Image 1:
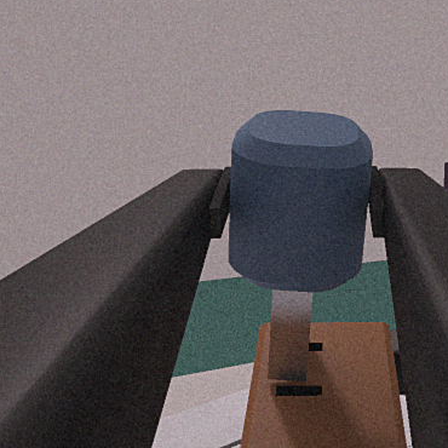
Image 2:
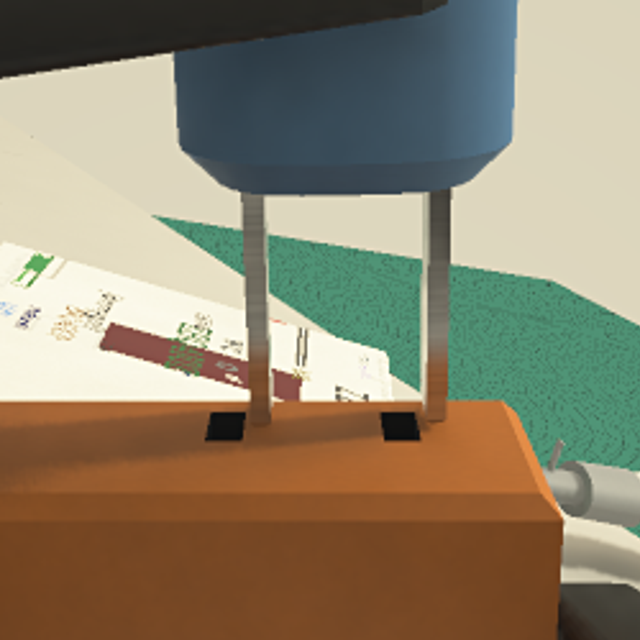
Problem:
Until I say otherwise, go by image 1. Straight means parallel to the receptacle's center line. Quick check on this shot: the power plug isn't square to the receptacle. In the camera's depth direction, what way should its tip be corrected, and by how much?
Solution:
Toward the camera, 2°

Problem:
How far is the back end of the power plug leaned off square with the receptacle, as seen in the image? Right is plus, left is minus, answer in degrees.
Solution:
5°

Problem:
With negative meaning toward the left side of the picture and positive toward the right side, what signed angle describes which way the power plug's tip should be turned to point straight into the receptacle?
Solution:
+5°

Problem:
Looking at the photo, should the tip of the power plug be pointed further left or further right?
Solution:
It should be pointed further right.

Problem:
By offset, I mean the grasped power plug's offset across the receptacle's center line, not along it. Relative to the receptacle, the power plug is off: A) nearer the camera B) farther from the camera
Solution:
B

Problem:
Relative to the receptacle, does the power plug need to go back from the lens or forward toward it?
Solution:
Forward toward the lens, 2.7 mm.

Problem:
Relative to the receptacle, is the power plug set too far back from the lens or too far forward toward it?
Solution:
Too far back from the lens, 2.7 mm.

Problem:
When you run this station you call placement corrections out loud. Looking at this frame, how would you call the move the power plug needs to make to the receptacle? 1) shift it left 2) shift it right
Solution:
2

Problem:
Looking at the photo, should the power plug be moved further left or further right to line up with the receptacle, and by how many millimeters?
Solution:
Further right, 2.0 mm
